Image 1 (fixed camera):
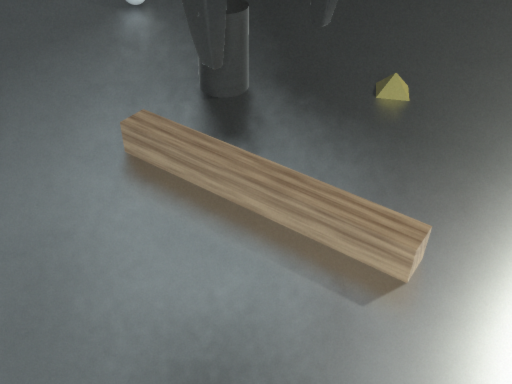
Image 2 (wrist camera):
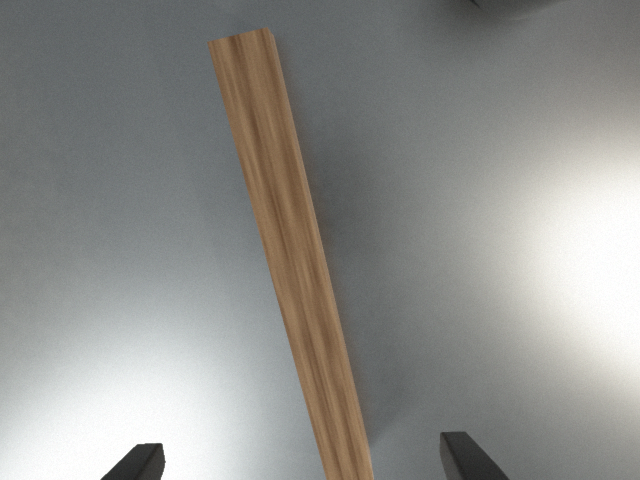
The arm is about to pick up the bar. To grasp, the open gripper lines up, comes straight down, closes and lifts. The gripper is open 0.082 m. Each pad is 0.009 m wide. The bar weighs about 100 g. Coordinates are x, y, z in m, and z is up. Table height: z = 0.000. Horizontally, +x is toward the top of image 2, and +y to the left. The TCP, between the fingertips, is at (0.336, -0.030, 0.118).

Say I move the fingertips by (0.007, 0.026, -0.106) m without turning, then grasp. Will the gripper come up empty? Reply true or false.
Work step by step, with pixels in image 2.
Open fingertips: (180, 288) and (338, 282)
Their height above the table: 0.012 m
Way in: clear.
The fingers overlap it by 0.016 m from their tips.
Width at the pads: 0.026 m
Once gripped, the pads press on it about 5° from head-on.
Weight: about 100 g
Center of mass: (304, 287), 0.001 m horizontally from the middle of where it's gripped
The pads can hold that.
Answer: false
